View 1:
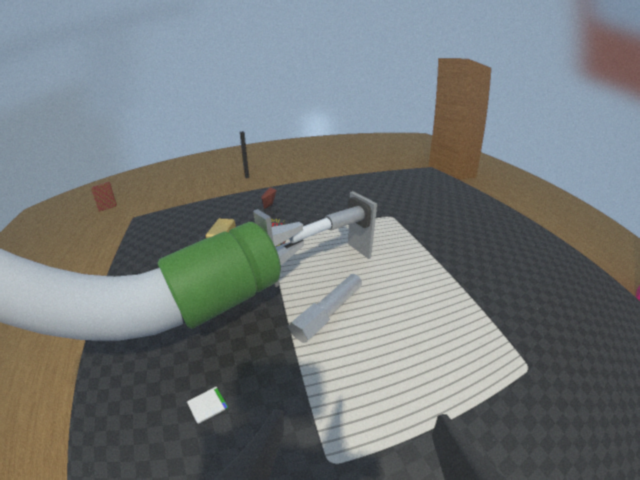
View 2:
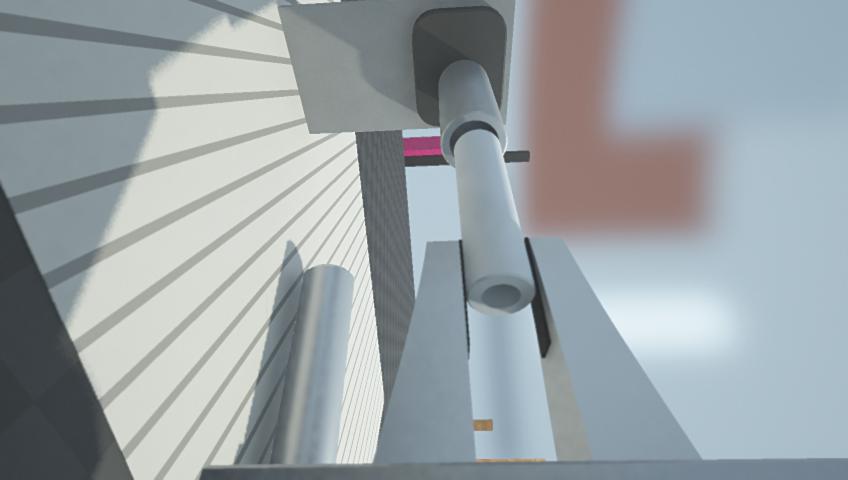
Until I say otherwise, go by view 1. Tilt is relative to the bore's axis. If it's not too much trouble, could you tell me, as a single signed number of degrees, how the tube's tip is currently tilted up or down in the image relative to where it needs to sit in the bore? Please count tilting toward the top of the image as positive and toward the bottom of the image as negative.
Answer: +2.5°
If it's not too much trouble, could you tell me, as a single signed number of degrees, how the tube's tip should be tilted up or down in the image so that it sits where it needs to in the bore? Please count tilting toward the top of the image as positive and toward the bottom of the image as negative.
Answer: -2.5°
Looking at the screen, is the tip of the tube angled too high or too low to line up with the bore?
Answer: Too high
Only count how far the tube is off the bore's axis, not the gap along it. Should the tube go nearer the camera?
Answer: No
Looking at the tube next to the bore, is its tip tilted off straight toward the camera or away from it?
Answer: Its tip is tilted off away from the camera.
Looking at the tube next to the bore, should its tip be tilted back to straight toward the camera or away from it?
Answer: Its tip should be tilted back toward the camera.
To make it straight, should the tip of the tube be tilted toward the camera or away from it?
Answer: The tip should be tilted 3.8° toward the camera.
